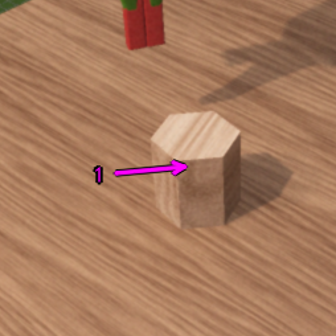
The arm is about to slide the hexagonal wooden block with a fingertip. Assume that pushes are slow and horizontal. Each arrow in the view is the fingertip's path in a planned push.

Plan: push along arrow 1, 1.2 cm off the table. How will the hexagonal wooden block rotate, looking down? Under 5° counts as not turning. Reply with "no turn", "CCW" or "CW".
CW
